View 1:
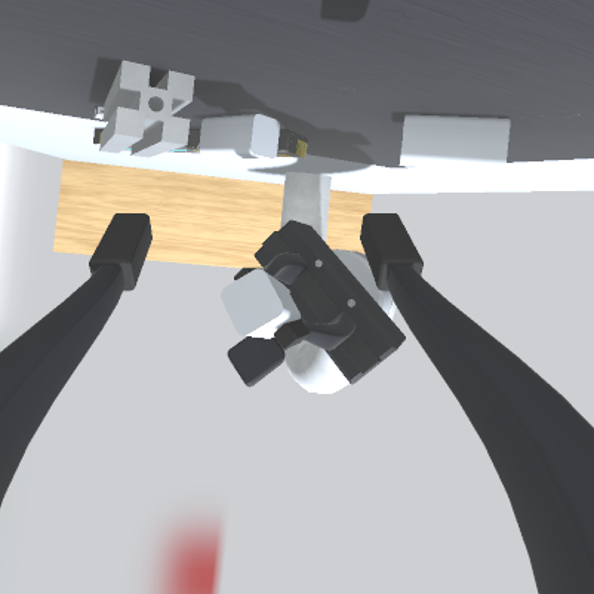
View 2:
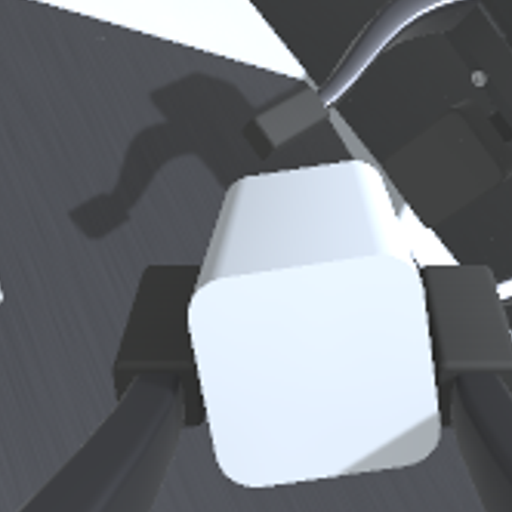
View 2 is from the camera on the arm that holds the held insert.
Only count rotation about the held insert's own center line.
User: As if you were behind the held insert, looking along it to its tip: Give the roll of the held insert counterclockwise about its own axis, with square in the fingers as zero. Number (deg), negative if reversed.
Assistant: 9

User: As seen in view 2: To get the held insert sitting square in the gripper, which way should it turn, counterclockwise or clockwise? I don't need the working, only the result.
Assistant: Clockwise
